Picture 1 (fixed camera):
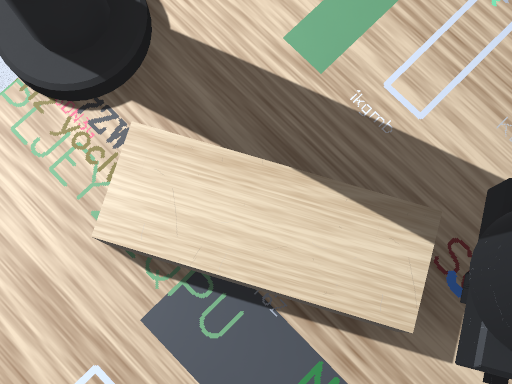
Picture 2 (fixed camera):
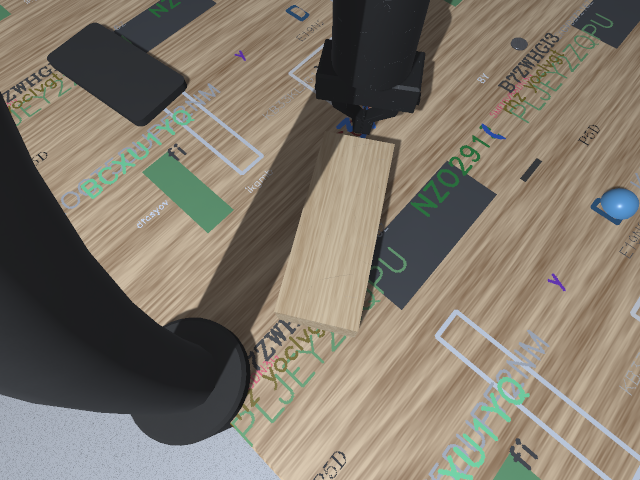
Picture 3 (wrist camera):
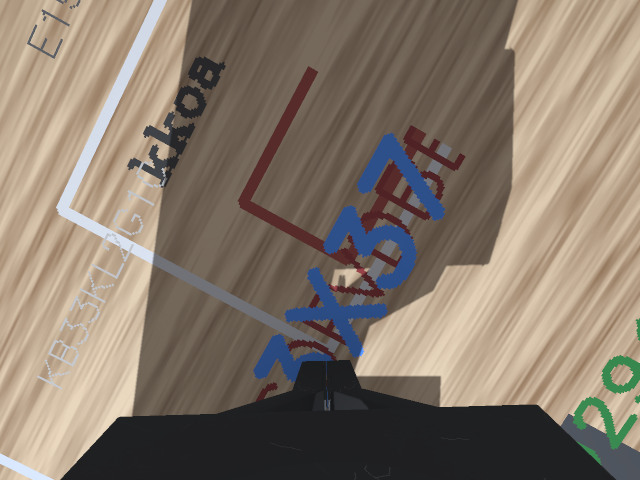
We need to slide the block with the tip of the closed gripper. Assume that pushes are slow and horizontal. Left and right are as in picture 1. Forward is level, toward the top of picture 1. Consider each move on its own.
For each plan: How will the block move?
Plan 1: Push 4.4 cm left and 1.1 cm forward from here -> It slides along with almost no turn.
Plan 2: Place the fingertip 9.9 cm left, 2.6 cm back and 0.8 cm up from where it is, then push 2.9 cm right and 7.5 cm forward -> It slides, and turns counterclockwise by about 45° (seen from above).
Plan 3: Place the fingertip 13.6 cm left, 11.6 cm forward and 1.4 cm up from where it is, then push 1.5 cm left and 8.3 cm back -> It slides, and turns counterclockwise by about 30° (seen from above).
